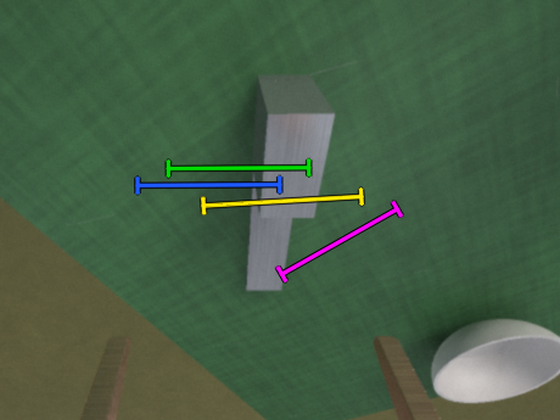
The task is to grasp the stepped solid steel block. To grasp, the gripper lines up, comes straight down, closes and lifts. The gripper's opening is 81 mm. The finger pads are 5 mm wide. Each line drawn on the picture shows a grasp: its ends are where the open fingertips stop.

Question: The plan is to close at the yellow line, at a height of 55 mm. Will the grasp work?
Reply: Yes.
